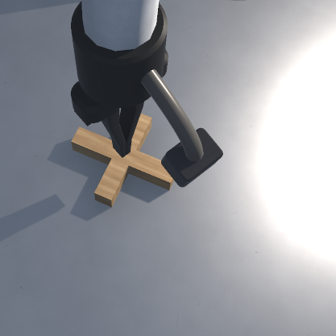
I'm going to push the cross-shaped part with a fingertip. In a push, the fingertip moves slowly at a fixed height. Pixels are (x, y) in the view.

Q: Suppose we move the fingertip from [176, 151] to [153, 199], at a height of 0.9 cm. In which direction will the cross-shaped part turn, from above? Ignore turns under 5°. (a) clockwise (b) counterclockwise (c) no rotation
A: a
